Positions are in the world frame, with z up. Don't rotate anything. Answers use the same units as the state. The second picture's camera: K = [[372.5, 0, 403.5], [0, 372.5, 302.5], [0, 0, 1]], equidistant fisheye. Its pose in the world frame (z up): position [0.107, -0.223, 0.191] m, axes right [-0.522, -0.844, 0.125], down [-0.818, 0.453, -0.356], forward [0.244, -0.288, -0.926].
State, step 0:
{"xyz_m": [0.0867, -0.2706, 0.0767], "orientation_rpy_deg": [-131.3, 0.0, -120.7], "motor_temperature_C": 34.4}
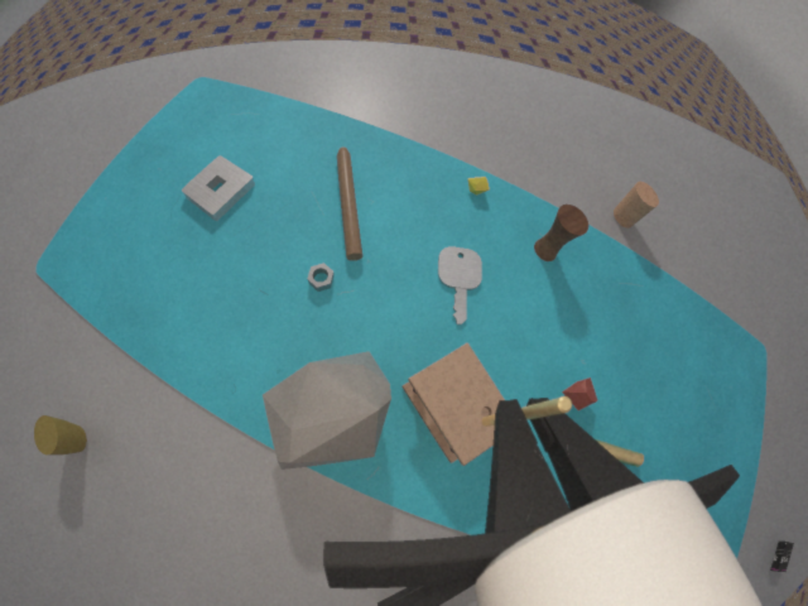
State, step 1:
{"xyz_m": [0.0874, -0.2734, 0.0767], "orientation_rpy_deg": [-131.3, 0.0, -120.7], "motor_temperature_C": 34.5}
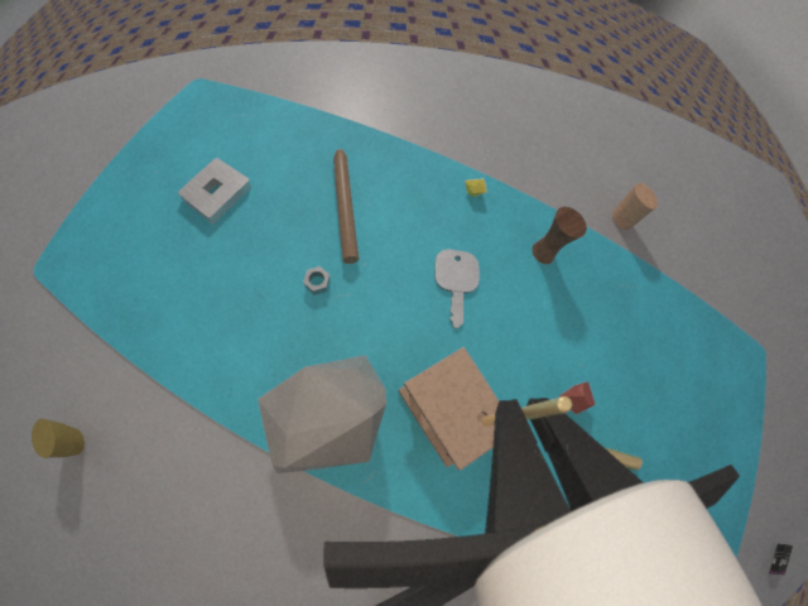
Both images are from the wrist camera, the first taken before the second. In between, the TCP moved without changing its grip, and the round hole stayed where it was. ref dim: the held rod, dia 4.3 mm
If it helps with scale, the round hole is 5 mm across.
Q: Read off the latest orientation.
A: [-131.3, 0.0, -120.7]
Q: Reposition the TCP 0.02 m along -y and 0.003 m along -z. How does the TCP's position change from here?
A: [0.0000, -0.0200, -0.0030]
